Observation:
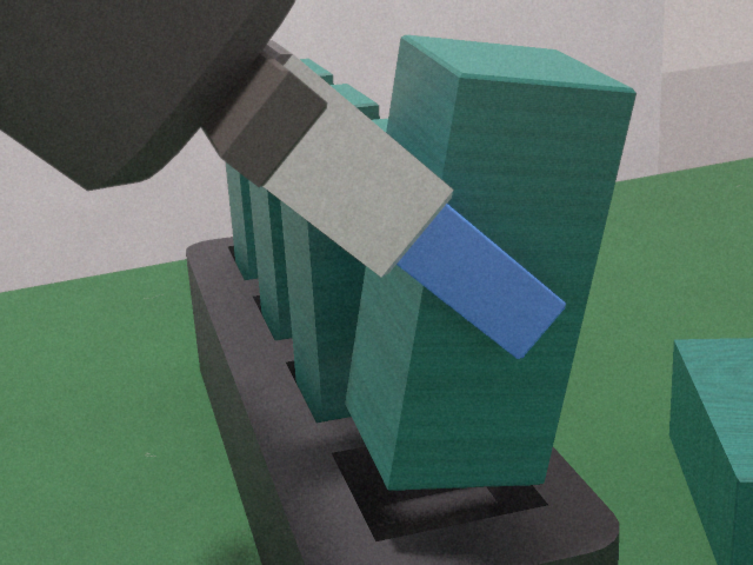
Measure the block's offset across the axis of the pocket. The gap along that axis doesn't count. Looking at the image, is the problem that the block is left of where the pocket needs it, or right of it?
It's right of it.
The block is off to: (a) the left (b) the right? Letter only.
b
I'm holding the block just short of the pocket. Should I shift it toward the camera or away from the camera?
I should shift it away from the camera.
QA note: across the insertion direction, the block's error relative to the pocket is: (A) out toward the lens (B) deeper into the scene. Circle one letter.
A
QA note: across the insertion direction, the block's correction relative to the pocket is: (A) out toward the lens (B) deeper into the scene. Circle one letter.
B
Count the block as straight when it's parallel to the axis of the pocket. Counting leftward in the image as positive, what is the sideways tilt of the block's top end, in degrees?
-11°
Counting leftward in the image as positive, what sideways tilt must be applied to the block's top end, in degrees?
11°
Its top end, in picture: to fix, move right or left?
left
